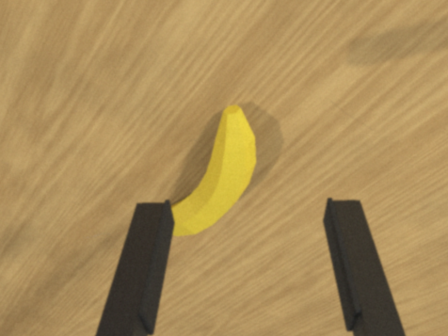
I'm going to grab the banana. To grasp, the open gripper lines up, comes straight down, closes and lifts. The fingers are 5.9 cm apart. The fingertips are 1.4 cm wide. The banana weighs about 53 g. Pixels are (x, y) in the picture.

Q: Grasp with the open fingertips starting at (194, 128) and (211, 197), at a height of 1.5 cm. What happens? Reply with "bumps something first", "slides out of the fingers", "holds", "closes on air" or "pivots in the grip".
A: bumps something first
